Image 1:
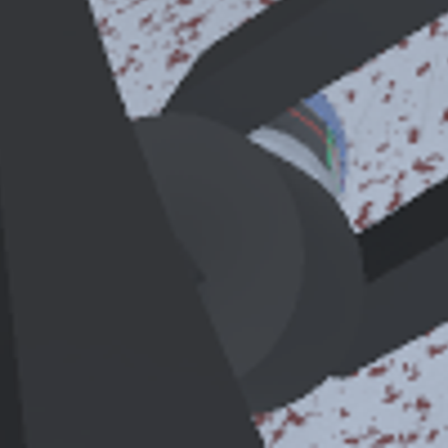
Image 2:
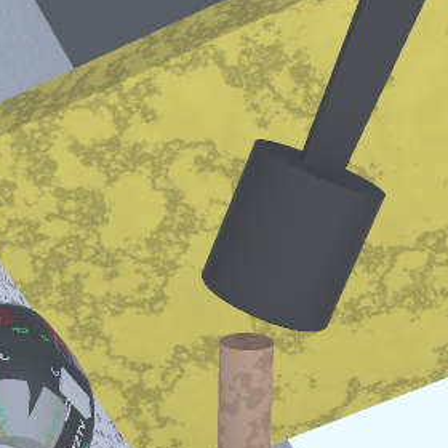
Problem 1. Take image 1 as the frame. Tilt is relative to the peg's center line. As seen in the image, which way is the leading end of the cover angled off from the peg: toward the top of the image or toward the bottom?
bottom

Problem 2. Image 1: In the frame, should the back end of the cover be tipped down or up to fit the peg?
down

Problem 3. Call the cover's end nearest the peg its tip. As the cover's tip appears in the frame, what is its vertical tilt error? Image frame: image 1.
Tip tilted down

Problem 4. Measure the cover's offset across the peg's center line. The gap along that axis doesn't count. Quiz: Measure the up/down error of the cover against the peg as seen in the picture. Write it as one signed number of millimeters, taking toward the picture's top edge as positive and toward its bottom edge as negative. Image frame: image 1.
+3 mm

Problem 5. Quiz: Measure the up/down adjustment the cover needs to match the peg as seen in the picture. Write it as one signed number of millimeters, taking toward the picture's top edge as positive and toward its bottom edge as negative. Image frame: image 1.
-3 mm

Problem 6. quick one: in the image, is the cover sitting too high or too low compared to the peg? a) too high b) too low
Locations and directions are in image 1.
a

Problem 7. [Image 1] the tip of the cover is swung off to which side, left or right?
right

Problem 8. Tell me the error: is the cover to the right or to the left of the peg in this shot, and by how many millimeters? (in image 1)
To the right, 1 millimeter
